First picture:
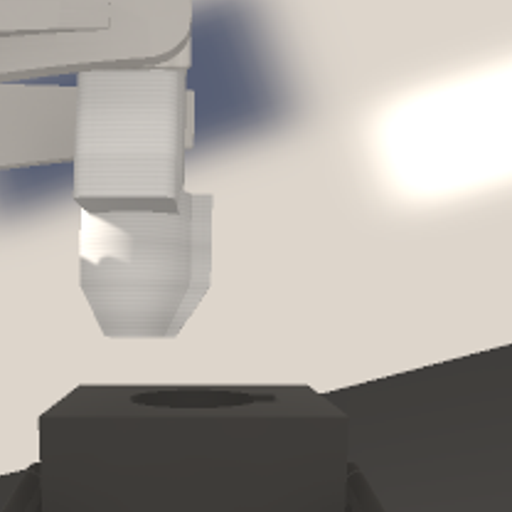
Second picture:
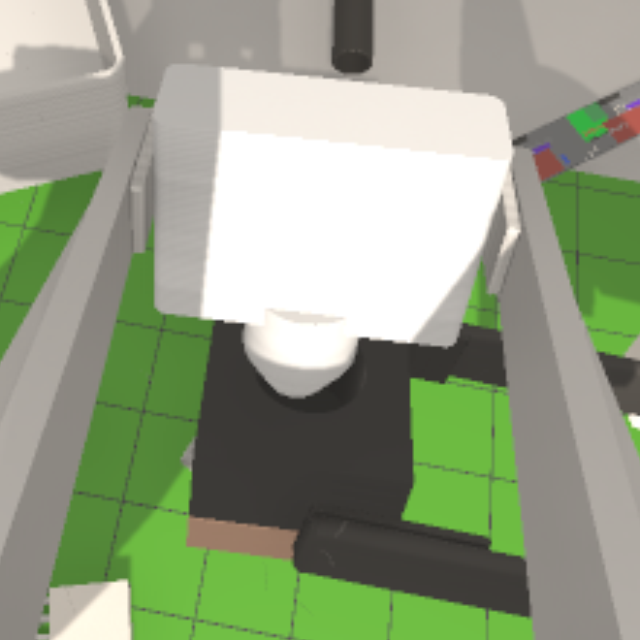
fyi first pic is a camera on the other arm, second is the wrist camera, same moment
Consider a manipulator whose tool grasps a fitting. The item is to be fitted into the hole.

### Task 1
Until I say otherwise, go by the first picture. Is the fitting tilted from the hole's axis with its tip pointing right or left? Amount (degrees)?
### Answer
1 degree left
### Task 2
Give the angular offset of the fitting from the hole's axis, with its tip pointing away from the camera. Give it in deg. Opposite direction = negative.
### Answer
-1
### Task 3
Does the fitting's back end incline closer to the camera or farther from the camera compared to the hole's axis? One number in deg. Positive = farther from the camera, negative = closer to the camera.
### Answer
1
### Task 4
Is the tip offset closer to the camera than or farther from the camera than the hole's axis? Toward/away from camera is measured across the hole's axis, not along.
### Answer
Farther
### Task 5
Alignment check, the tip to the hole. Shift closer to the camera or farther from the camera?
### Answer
Closer
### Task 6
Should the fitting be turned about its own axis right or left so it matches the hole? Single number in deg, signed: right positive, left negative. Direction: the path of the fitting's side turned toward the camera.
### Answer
1
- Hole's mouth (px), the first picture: (193, 398)
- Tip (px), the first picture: (135, 336)
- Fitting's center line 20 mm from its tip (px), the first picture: (138, 177)
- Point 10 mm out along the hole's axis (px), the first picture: (193, 315)
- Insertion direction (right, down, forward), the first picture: [0.00, 0.99, 0.15]
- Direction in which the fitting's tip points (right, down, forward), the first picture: [-0.02, 0.99, 0.12]
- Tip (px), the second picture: (295, 372)
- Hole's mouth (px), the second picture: (308, 363)
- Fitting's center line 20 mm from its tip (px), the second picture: (310, 264)
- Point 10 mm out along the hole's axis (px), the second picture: (318, 317)
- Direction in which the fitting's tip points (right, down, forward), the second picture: [-0.05, 0.77, 0.63]
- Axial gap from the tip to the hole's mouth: 7.4 mm
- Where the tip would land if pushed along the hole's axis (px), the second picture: (288, 405)
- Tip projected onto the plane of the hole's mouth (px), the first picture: (135, 395)
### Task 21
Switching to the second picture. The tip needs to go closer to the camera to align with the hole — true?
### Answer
No
